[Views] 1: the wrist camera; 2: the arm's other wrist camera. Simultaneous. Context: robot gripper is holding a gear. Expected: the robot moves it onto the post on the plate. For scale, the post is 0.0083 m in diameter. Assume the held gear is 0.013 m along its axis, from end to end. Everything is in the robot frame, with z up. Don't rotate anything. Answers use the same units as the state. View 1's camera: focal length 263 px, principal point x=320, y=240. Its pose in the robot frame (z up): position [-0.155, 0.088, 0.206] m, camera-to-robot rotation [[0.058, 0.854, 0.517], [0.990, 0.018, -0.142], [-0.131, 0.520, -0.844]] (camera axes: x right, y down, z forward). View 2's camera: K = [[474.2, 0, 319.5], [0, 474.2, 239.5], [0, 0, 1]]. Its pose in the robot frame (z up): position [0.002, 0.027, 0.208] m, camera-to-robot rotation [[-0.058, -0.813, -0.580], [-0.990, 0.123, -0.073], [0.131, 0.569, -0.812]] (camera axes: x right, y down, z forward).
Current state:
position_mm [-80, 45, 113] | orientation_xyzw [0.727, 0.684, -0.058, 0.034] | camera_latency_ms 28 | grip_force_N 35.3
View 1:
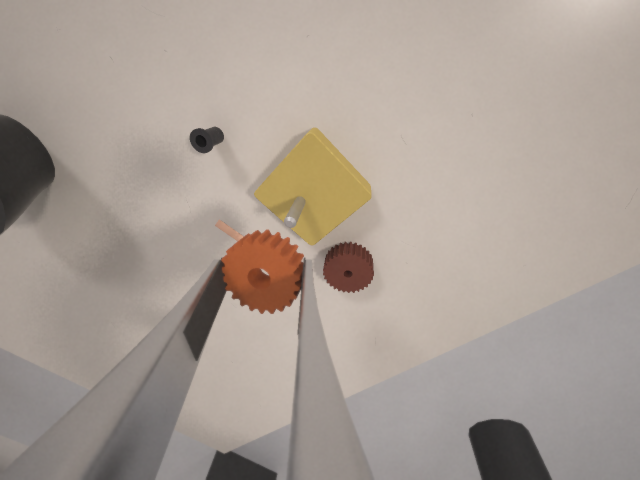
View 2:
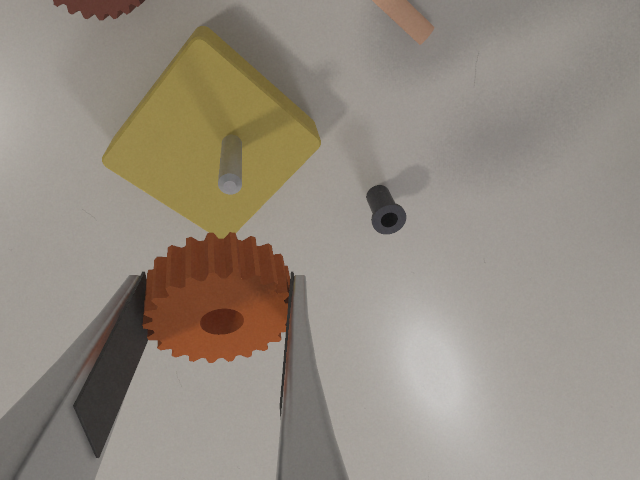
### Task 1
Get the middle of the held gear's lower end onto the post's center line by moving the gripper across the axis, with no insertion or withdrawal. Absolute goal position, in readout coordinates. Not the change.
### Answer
[-77, 43, 113]
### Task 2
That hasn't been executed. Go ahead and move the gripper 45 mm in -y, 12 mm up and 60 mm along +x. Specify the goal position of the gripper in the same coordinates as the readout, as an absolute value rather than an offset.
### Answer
[-20, 0, 125]
